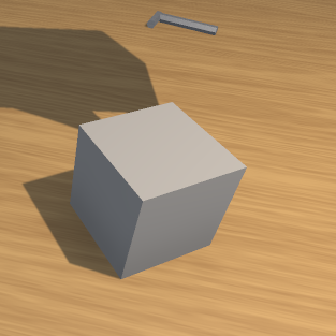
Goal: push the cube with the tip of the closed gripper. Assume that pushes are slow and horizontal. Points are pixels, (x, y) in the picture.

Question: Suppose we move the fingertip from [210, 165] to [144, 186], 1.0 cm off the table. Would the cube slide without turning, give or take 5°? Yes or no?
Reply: No

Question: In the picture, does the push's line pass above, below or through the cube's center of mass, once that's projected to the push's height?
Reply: Above it

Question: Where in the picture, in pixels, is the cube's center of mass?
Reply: [147, 187]
